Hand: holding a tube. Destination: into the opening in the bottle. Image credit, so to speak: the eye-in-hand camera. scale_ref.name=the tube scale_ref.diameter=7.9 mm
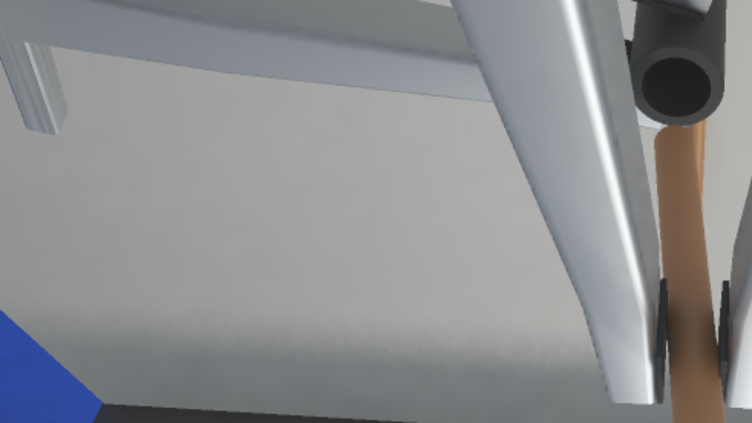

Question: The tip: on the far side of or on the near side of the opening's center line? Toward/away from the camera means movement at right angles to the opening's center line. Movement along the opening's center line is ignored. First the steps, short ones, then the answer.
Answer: Tip at (674, 142), opening at (676, 88)
Gap along the axis ≈ 6.9 mm
Pushed straight in, it lands at (675, 118)
Its miss has a component of 30.0 px to the far side
Scale that way ≈ 4.32 px/mm
Offset = 30.0 / 4.32 = 6.9 mm
Answer: Far side

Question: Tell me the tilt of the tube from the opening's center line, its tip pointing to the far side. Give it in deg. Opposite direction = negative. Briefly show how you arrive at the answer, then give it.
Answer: If it were straight, the tube would be seen about 41° from end-on
It's seen about 37° from end-on
Its rear end leans 41 - 37 = 4° to the near side, so its tip points to the far side
Answer: 4

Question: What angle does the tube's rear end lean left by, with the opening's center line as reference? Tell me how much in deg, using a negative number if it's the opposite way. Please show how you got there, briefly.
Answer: Tip at (674, 142)
50 mm back along its center line: (691, 338)
If it were straight, that would be at (660, 352)
The difference has a component of 29.5 px right
At about 6.15 px/mm, that's 29.5 / 6.15 = 4.8 mm
Its rear end leans asin(4.8 / 50) = 6° that way, so its tip points left
Answer: -6

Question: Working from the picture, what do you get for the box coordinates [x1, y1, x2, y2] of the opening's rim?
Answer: [641, 57, 711, 117]

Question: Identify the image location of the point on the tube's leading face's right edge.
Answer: (694, 143)

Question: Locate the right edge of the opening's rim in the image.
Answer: (710, 91)

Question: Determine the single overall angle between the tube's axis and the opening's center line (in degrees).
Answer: 7 deg
